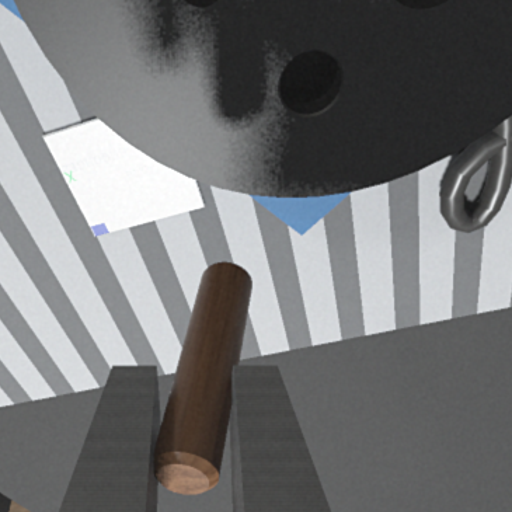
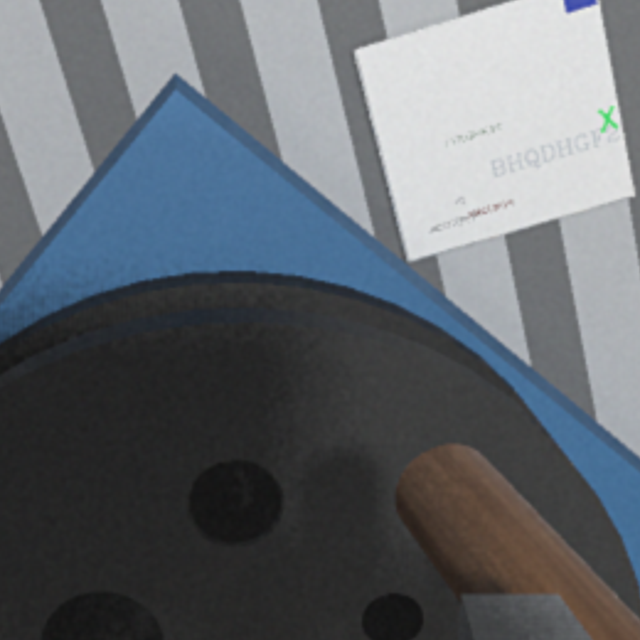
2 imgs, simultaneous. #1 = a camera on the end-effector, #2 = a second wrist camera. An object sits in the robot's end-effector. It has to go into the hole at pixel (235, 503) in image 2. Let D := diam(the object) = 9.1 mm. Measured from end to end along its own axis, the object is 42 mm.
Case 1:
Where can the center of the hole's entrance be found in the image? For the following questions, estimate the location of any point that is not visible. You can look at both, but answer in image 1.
(310, 84)

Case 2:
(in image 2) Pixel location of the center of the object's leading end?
(439, 484)

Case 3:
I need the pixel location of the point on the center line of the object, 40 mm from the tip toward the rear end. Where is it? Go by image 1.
(185, 468)

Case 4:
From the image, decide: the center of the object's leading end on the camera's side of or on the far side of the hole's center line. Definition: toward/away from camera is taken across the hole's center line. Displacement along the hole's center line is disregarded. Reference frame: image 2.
camera's side

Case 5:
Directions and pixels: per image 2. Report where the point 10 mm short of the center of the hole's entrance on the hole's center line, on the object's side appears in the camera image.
(240, 548)

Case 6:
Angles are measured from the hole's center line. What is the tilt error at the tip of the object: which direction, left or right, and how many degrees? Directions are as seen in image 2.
Left, 9°

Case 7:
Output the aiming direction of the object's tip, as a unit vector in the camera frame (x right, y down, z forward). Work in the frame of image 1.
[0.17, -0.72, 0.67]

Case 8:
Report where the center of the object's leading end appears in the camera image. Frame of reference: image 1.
(227, 279)

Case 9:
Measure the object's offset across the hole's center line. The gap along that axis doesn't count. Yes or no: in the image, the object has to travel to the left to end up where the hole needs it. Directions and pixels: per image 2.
Yes

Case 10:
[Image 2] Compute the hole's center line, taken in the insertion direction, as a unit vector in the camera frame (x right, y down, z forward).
[0.00, -0.29, 0.96]

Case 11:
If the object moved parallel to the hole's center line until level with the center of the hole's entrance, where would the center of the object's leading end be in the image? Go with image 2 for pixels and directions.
(372, 351)

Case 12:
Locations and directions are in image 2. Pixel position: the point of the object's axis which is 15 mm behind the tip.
(522, 585)

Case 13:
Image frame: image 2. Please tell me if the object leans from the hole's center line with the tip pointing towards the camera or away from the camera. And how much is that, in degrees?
towards, 4 deg

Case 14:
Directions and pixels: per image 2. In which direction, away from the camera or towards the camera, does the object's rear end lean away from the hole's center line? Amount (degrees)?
away, 4 deg

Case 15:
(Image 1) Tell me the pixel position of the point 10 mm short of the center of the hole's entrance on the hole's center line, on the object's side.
(318, 109)

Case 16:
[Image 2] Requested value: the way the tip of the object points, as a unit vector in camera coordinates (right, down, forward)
[-0.17, -0.31, 0.93]

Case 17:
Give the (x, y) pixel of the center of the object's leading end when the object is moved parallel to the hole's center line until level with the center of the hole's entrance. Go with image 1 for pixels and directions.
(222, 182)

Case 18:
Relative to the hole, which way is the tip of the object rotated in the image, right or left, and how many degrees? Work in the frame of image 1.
Right, 9 degrees
